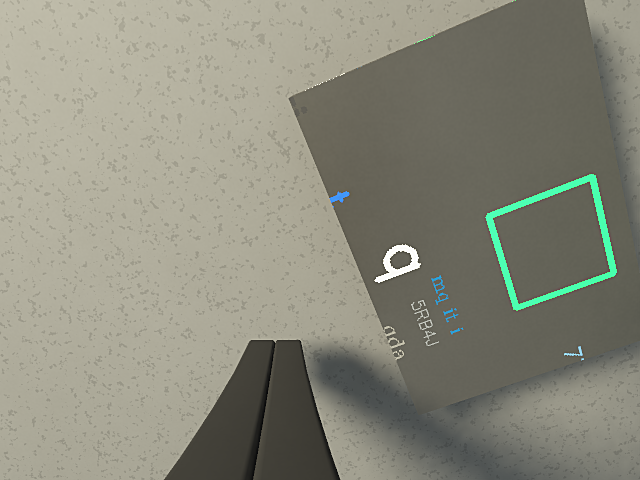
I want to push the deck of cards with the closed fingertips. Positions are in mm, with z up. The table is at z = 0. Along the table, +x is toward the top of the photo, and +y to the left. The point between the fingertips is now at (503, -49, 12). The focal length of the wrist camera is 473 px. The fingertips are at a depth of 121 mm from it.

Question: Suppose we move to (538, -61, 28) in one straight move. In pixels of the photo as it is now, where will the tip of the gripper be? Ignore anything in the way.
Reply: (325, 247)

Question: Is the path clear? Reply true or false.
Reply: true
